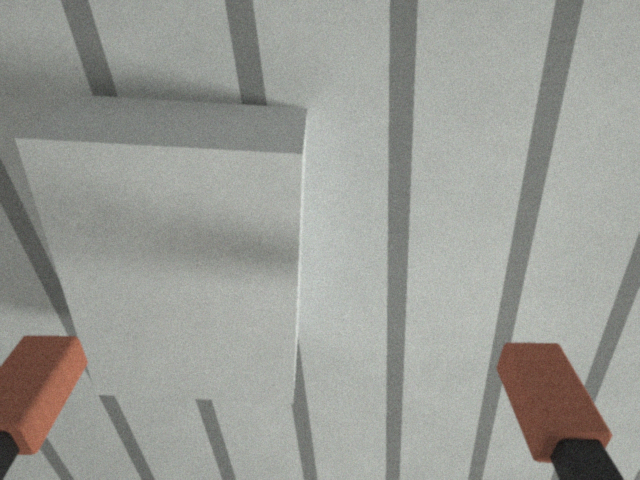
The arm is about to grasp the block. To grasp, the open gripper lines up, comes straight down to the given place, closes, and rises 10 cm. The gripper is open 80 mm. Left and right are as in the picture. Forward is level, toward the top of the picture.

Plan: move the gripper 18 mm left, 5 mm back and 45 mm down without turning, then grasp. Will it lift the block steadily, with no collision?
Yes

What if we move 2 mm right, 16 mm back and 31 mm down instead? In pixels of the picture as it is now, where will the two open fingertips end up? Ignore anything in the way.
(159, 306) and (455, 310)

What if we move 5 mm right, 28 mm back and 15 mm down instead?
(162, 383) and (478, 388)

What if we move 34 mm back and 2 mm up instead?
(122, 462) and (470, 467)

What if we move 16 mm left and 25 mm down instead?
(65, 271) and (399, 276)

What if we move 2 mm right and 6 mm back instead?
(103, 371) and (502, 377)

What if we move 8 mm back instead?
(95, 376) and (490, 382)
